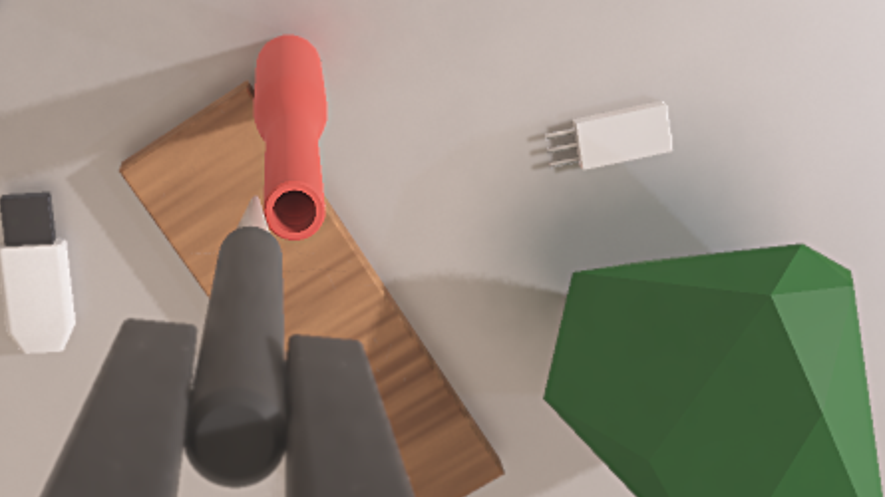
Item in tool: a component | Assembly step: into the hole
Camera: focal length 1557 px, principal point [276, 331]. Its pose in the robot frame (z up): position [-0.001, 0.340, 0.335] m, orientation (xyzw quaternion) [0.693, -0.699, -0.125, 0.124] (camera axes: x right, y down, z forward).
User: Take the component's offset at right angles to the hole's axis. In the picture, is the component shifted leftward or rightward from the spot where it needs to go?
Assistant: It's shifted leftward.
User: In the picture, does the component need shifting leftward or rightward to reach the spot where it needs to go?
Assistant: It needs shifting rightward.
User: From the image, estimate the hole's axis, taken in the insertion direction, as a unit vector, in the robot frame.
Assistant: [0.00, 0.00, -1.00]
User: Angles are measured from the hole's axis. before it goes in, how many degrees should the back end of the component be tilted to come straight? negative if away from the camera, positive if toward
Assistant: -7.3°
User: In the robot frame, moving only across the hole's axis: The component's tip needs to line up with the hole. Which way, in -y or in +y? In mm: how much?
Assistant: 6 mm -y
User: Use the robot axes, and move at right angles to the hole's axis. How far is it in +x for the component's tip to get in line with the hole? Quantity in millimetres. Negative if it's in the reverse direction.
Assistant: -5
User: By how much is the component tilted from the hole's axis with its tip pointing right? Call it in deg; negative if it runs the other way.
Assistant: 0.0
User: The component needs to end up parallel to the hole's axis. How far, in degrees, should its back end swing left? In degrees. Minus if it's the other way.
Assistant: 0.0
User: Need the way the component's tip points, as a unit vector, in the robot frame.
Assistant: [-0.13, 0.00, -0.99]
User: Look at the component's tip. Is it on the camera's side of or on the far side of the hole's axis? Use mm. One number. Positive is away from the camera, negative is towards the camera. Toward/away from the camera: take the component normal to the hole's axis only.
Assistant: -5
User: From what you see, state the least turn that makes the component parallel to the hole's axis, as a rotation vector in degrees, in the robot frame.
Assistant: [0, -7, 0]
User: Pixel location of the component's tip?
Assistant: [255, 199]
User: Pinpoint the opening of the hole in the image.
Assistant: [294, 211]
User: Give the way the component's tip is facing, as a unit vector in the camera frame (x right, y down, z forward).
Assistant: [0.00, -0.22, 0.97]
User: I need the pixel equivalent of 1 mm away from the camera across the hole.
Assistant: 6.0
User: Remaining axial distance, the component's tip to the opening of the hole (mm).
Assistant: 11 mm
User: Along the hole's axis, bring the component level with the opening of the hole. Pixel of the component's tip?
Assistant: [256, 181]
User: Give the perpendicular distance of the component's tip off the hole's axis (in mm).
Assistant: 8
